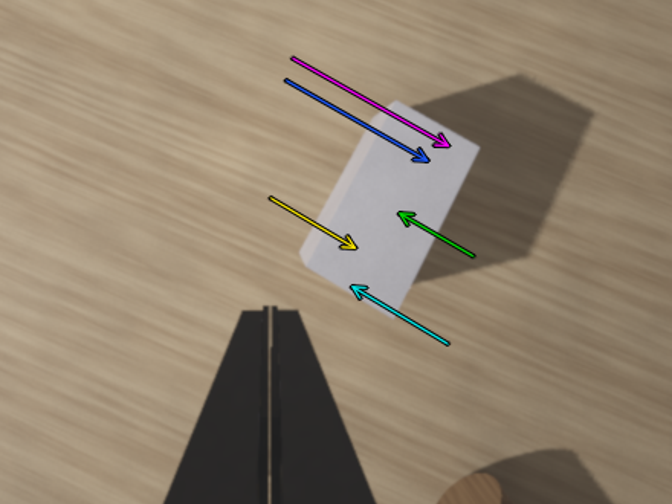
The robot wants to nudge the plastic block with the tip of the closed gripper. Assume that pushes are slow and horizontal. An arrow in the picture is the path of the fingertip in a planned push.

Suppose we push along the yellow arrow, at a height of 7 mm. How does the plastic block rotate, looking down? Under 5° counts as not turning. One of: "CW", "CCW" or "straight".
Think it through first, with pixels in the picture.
The push goes from (270, 198) to (354, 247).
In the picture, it goes mostly right.
The center of mass is at (381, 204). Projected to the push's height, it's at (374, 203).
The push's line passes below the center of mass.
Pushing right, below the center of mass, turns it counterclockwise.
Answer: CCW
